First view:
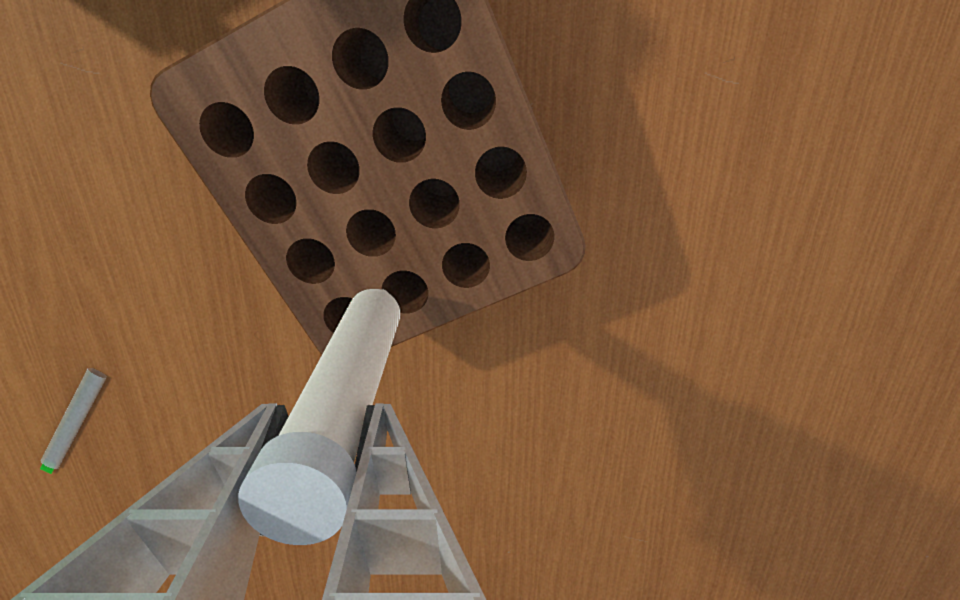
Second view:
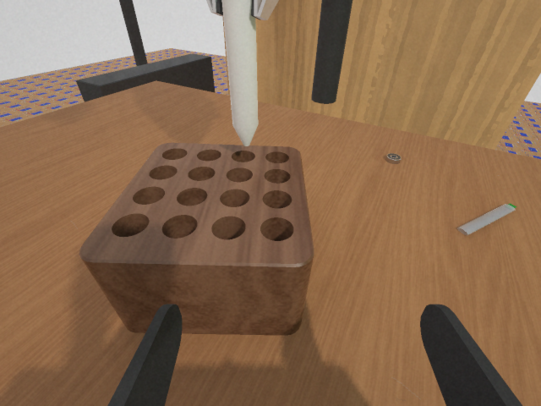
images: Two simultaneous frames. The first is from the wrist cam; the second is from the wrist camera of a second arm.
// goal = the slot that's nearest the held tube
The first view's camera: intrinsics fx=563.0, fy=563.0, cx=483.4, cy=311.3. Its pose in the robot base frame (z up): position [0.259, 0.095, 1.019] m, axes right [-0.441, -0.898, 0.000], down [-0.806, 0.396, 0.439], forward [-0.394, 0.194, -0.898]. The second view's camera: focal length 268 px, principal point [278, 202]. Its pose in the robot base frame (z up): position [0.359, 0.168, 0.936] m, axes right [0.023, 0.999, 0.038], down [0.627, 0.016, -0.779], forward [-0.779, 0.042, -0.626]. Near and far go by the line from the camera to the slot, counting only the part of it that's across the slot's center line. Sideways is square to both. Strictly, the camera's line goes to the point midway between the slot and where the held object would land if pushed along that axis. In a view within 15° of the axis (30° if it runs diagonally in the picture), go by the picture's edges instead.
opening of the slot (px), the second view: [243, 156]
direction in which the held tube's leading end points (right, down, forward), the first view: [0.00, -0.41, 0.91]
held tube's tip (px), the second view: [246, 144]
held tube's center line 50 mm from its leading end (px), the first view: [346, 379]
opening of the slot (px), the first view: [404, 292]
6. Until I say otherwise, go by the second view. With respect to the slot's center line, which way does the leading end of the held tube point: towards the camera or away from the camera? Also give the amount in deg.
away, 1 deg
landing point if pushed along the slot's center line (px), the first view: [387, 280]
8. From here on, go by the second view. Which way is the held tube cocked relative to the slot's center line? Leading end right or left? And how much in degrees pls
right, 1 deg
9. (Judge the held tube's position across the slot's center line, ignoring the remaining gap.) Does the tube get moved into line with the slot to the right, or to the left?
left
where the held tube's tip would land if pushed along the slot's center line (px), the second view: [247, 160]
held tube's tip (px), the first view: [382, 294]
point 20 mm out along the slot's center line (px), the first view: [396, 319]
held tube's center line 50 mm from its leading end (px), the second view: [241, 53]
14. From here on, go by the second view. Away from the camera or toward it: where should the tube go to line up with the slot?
Away from it
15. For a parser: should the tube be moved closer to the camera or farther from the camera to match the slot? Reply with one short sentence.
It should be moved farther from the camera.
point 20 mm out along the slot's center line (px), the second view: [241, 127]
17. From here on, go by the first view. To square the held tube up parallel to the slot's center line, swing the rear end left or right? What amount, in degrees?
right, 1 deg
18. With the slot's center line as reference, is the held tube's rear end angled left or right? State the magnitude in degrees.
left, 1 deg
